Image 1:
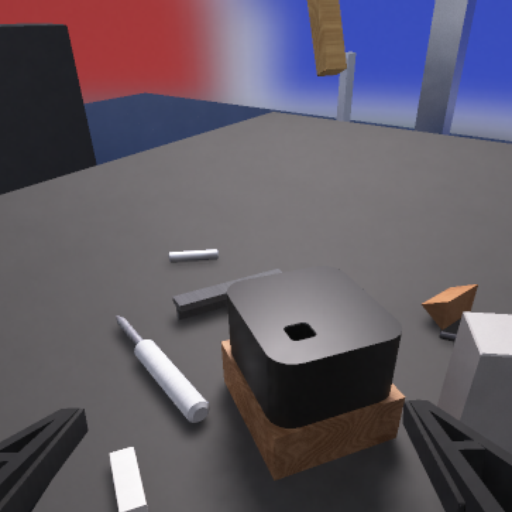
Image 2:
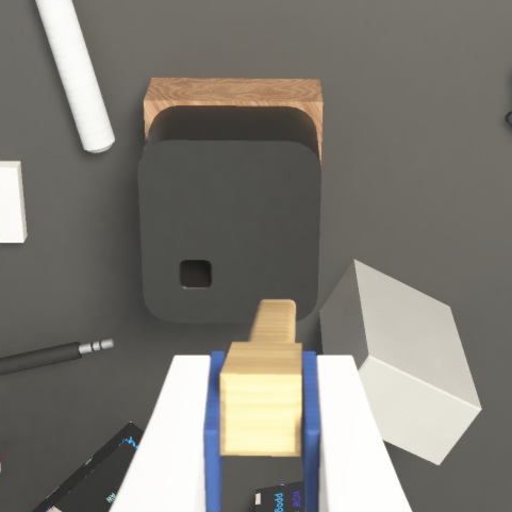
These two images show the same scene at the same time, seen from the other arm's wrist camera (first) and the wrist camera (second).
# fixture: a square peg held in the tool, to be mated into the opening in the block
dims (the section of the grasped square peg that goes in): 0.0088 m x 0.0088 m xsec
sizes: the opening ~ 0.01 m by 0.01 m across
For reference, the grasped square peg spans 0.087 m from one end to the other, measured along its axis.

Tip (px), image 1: (331, 72)
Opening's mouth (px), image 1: (299, 331)
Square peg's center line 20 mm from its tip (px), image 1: (323, 8)
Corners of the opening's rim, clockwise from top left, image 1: (283, 327), (305, 322), (317, 335), (293, 341)
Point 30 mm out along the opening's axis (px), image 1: (302, 261)
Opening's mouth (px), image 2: (195, 274)
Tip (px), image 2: (277, 317)
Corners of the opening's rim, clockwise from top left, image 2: (179, 260), (210, 261), (211, 288), (180, 287)
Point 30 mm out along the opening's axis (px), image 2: (188, 323)
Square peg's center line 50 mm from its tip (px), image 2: (269, 363)
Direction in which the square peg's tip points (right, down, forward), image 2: [0.03, 0.00, 1.00]
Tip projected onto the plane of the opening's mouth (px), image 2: (276, 177)
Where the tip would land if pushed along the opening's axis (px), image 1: (319, 279)

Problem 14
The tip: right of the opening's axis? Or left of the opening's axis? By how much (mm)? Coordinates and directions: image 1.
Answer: Right, 6.9 mm

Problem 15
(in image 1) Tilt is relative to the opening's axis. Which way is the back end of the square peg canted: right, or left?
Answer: It's canted left.

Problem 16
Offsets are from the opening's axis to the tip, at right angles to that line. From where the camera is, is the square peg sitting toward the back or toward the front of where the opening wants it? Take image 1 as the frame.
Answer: back

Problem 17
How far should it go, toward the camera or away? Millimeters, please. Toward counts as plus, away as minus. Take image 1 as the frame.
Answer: +43.0 mm

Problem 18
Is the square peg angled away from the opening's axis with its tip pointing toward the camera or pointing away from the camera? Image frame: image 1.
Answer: Toward

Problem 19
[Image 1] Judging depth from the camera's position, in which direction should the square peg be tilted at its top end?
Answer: Toward the camera's position
